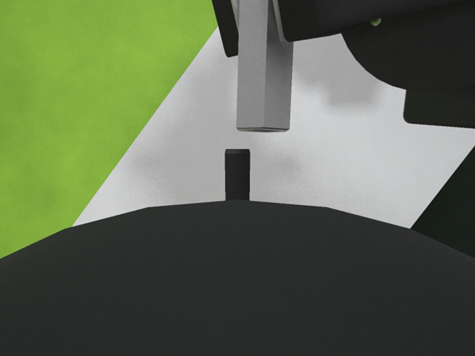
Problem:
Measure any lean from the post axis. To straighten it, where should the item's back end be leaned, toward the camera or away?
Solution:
It should be leaned toward the camera.

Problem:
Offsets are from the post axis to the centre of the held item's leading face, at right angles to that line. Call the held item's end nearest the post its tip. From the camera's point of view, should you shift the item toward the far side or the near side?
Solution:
The far side

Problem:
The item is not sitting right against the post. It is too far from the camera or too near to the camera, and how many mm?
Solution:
Too near to the camera, by 5 mm.

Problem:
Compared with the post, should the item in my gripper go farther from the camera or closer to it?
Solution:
It should go farther from the camera.

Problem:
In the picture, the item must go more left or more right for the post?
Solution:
More left

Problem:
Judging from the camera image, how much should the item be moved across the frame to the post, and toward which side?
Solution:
6 mm toward the left

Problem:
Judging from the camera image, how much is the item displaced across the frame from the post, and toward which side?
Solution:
6 mm toward the right
